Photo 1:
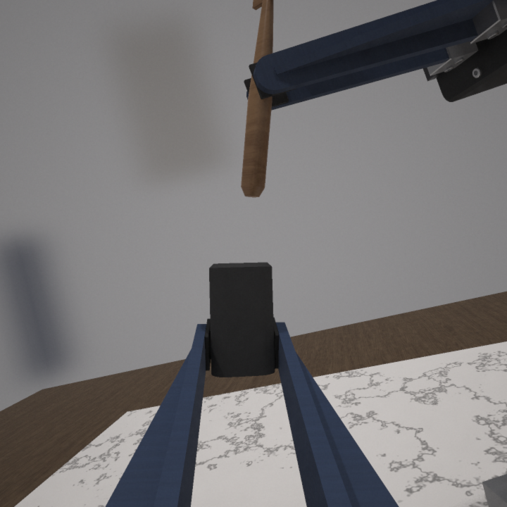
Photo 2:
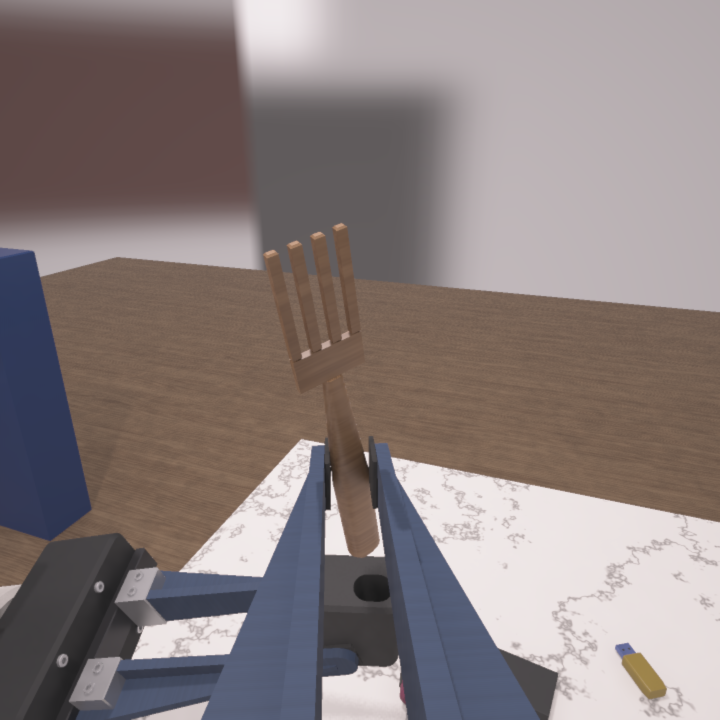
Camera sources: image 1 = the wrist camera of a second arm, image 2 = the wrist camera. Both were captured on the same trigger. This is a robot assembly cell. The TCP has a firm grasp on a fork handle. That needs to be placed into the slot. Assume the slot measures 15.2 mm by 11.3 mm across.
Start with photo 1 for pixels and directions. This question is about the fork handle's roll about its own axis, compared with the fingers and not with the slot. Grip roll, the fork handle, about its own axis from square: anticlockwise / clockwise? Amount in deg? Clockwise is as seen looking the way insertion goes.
Anticlockwise, 29 degrees

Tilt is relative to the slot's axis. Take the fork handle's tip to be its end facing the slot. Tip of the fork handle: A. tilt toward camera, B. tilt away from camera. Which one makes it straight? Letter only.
A

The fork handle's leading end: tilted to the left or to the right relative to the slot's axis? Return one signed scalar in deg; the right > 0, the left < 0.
-6

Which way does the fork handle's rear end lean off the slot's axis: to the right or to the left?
Right

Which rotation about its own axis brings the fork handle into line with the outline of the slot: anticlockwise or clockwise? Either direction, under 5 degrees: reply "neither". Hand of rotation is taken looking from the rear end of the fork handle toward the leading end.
Clockwise

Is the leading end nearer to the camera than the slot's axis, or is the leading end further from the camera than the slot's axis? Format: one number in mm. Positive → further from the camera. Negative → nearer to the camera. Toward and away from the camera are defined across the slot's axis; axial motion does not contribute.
-3

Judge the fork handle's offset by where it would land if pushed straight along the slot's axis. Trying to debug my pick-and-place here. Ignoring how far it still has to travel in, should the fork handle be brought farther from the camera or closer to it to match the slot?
Farther

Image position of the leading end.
(252, 196)

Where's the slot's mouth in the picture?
(244, 264)

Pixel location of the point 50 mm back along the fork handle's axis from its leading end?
(261, 78)

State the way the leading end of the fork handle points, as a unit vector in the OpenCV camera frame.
[-0.08, 1.00, 0.05]

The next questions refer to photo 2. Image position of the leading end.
(364, 549)

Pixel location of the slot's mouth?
(373, 587)

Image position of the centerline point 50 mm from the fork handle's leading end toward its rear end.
(347, 458)

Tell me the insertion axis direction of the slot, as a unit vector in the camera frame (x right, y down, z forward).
[-0.01, 0.81, 0.58]

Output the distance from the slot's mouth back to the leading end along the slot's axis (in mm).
29 mm

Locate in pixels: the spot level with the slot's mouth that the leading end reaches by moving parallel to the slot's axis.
(363, 596)

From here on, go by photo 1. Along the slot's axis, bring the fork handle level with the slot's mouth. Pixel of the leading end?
(253, 263)
